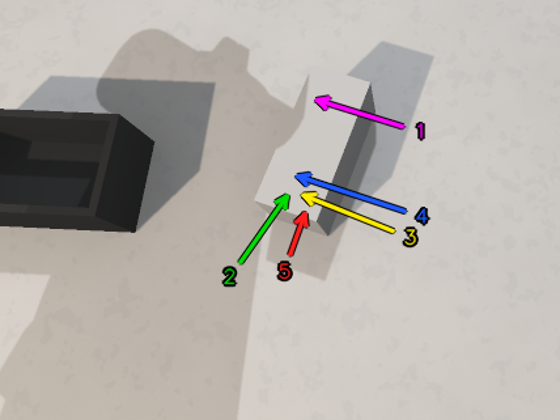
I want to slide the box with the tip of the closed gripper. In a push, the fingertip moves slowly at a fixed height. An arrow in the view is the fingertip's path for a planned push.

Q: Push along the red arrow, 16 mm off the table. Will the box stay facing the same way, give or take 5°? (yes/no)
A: yes
